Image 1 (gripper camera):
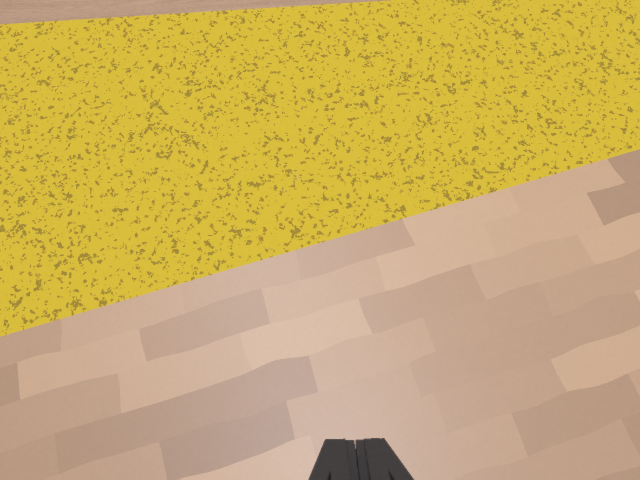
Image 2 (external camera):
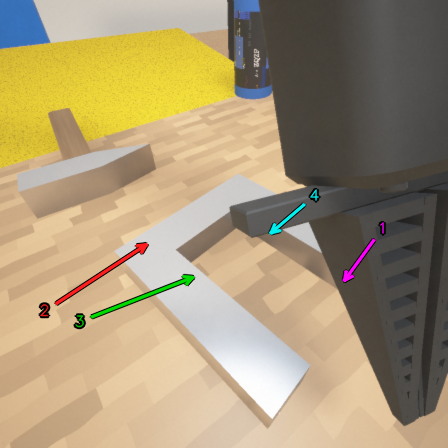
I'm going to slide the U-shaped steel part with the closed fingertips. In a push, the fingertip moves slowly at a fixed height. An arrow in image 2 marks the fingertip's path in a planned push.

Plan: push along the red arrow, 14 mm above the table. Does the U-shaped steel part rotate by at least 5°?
Yes.
